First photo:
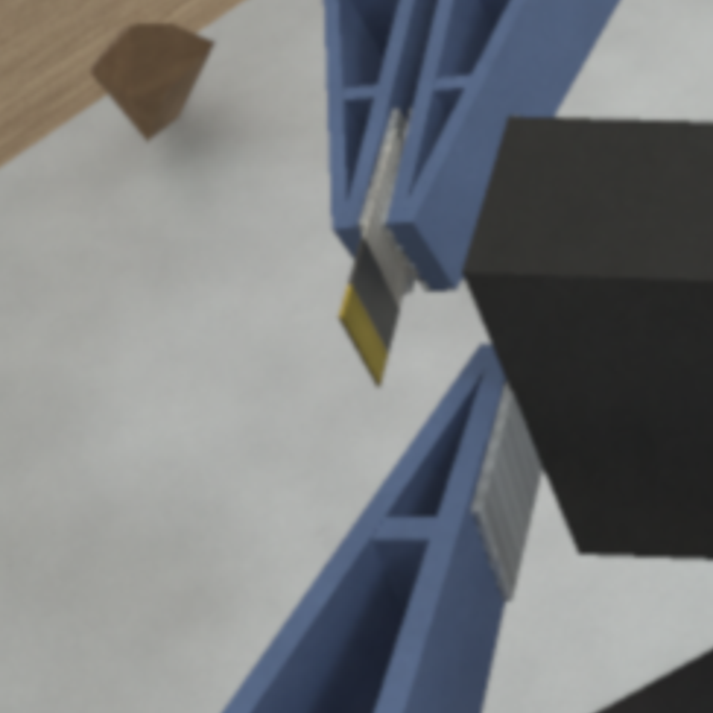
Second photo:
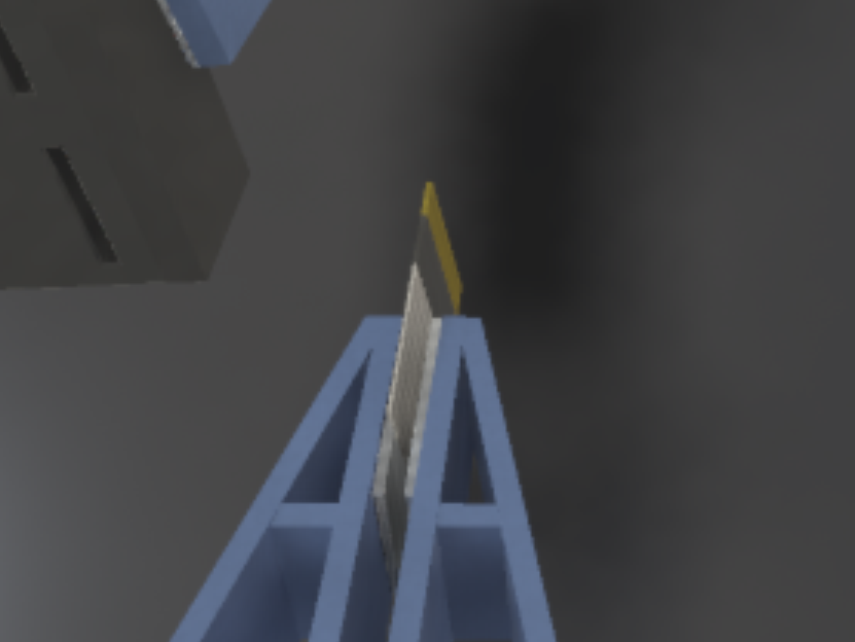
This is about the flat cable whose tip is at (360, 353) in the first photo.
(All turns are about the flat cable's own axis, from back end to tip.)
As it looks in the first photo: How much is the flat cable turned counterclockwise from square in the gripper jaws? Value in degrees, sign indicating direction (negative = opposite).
-7.1

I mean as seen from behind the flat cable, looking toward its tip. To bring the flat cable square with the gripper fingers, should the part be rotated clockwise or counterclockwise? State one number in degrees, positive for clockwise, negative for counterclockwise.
7.1

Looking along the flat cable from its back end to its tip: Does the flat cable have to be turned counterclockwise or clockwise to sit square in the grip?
clockwise

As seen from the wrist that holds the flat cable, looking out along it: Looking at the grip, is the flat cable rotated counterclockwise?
yes
